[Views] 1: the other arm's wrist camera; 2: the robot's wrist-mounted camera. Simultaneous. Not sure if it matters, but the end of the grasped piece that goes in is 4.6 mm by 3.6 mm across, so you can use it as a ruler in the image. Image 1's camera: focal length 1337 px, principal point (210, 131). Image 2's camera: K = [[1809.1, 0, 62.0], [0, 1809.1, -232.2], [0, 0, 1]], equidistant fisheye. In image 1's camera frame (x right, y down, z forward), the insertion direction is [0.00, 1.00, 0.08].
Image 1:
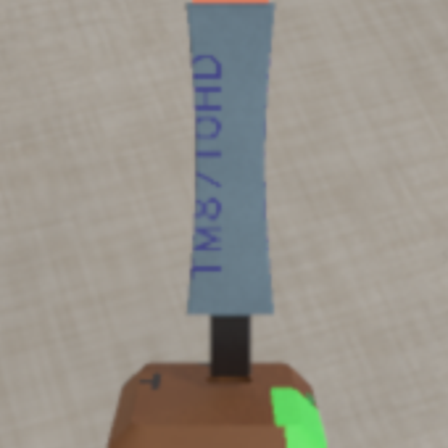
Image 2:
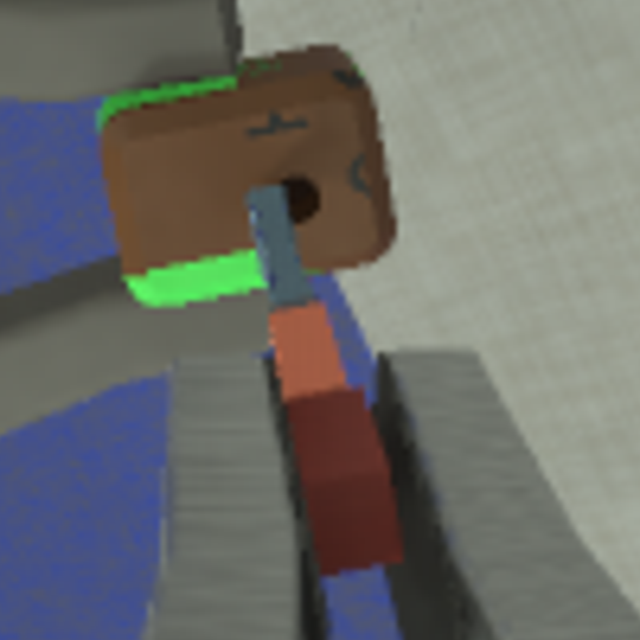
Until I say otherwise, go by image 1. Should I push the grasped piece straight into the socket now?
No. Move the grasped piece 3 mm farther from the camera. Then push it straight in.
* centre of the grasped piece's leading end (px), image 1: (230, 374)
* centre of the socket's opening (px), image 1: (229, 379)
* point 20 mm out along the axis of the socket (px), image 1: (229, 201)
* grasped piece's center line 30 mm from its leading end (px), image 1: (230, 98)
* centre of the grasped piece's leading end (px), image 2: (266, 211)
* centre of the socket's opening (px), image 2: (296, 200)
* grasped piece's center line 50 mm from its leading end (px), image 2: (315, 397)
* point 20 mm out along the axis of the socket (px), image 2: (315, 260)
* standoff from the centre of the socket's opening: 2 mm
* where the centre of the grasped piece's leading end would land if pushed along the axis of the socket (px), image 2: (265, 207)
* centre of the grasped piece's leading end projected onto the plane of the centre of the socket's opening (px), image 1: (230, 388)
